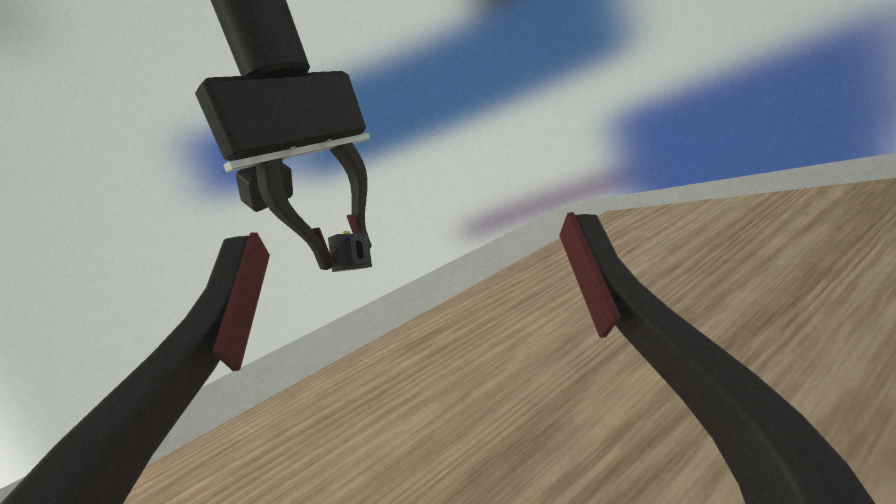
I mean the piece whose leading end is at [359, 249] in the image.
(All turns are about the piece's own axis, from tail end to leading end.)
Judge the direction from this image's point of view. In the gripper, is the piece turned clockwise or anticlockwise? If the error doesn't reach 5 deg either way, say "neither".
clockwise
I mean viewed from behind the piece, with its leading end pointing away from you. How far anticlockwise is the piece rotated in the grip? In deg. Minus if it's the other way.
19
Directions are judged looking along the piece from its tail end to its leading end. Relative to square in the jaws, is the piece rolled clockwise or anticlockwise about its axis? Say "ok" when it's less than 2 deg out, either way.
anticlockwise
